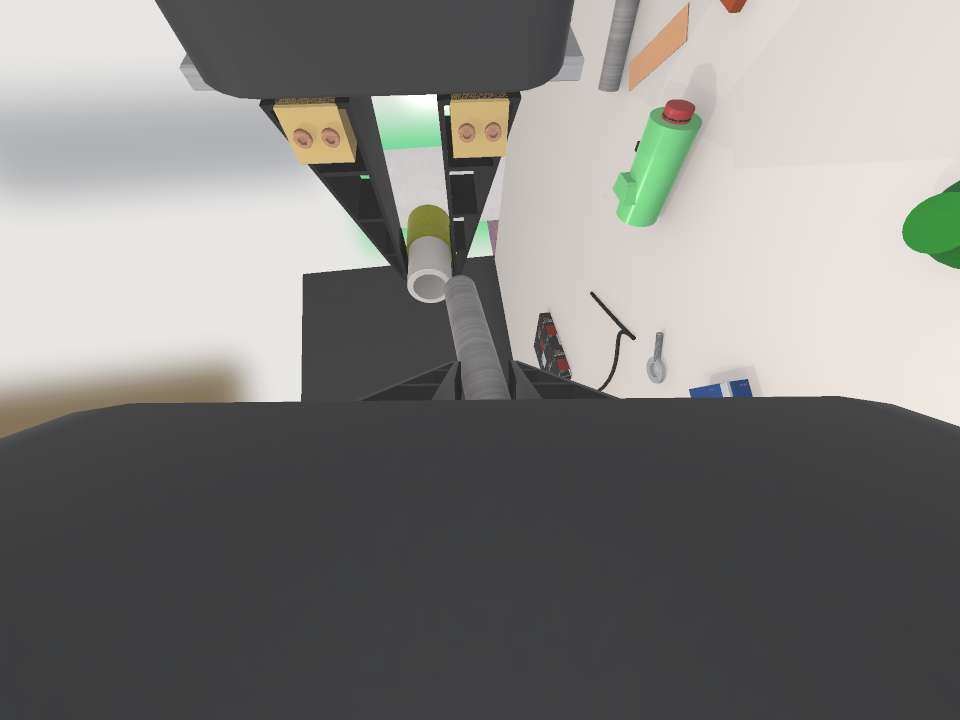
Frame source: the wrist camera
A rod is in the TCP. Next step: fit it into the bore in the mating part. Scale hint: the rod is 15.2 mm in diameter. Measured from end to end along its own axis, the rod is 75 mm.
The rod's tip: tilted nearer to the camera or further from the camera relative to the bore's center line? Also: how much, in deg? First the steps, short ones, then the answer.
Tip at (459, 289)
50 mm back along its center line: (478, 363)
If it were straight, that would be at (466, 376)
The difference has a component of 10.9 px nearer to the camera
At about 1.51 px/mm, that's 10.9 / 1.51 = 7.2 mm
Its tail end leans asin(7.2 / 50) = 8° that way, so its tip points further from the camera
Final answer: further, 8°

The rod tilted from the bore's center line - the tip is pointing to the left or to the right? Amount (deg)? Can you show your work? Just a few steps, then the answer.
Tip at (459, 289)
50 mm back along its center line: (478, 363)
If it were straight, that would be at (466, 376)
The difference has a component of 12.0 px to the right
At about 2.61 px/mm, that's 12.0 / 2.61 = 4.6 mm
Its tail end leans asin(4.6 / 50) = 5° that way, so its tip points to the left
Final answer: left, 5°

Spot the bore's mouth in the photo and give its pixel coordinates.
(430, 287)

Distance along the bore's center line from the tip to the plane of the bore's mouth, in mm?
3.7 mm

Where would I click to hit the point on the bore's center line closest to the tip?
(430, 292)

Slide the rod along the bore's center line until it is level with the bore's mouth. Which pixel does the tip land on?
(459, 284)
